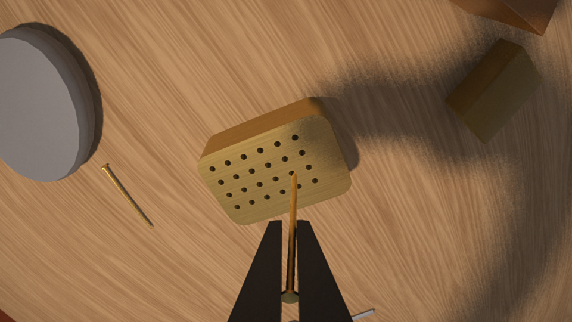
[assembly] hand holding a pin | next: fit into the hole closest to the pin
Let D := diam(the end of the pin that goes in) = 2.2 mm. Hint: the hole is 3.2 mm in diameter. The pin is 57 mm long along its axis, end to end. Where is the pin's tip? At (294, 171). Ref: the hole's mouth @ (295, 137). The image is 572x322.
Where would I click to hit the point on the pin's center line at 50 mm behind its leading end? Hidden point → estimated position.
(290, 276)

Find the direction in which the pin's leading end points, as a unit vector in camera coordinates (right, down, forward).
[0.04, -0.53, 0.85]

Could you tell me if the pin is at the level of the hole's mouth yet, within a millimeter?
no

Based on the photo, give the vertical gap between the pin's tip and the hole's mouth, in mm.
28 mm

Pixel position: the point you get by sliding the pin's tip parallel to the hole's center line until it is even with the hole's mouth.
(293, 138)

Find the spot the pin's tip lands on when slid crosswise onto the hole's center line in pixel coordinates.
(296, 171)

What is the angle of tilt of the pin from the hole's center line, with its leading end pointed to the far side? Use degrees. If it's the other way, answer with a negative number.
0

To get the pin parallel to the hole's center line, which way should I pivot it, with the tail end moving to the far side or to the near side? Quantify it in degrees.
0°

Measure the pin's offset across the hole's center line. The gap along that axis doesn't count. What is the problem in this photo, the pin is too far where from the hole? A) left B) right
A

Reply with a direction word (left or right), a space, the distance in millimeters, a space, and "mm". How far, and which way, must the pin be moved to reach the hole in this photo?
right 1 mm

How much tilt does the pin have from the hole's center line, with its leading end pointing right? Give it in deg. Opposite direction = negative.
+2

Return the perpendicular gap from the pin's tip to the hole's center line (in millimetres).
1 mm
